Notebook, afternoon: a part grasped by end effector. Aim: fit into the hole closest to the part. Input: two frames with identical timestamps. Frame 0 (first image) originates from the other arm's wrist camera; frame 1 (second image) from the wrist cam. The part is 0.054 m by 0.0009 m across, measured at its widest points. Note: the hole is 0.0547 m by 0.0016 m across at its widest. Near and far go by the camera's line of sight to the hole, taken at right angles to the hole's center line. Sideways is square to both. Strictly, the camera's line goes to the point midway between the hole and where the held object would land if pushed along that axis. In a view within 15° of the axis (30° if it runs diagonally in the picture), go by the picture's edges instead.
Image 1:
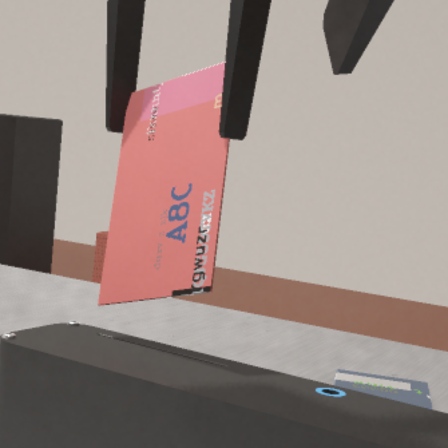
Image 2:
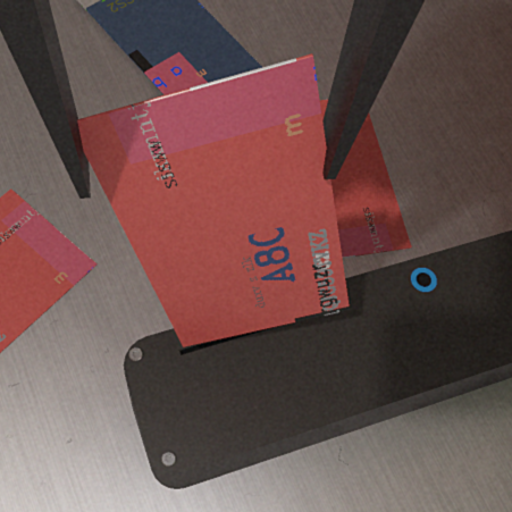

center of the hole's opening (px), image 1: (159, 349)
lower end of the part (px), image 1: (151, 299)
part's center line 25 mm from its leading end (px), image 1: (160, 231)
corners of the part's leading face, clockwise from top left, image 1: (100, 305), (206, 292), (208, 293), (101, 305)
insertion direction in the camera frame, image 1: [-0.09, 0.97, 0.20]
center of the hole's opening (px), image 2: (255, 329)
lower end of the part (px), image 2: (264, 328)
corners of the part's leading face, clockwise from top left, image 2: (187, 344), (344, 309), (345, 311), (187, 346)
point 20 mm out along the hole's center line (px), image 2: (263, 308)
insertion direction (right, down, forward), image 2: [-0.08, 0.33, 0.94]
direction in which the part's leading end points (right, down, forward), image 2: [0.24, 0.58, 0.78]
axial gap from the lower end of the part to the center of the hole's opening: 18.5 mm
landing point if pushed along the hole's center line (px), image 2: (257, 346)
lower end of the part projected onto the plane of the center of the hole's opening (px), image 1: (146, 350)

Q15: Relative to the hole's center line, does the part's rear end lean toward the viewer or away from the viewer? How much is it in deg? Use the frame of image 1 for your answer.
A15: 25° away

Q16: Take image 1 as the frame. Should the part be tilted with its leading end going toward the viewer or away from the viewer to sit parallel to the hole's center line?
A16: away

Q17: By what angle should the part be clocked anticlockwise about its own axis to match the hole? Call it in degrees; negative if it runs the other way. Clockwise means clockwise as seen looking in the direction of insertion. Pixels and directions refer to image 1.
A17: +12

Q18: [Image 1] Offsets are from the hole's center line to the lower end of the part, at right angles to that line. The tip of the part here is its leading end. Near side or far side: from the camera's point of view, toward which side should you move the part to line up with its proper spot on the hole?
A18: Far side

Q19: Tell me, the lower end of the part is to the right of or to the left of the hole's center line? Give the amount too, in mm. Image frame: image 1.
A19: 4.5 mm left

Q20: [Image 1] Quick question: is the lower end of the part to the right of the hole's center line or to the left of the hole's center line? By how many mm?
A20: 4.5 mm left

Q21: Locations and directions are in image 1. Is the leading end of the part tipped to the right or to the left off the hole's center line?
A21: left

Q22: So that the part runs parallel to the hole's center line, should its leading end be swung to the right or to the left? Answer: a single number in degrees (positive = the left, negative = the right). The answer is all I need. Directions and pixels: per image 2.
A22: +23

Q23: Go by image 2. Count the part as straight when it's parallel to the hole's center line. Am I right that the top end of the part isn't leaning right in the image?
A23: Yes
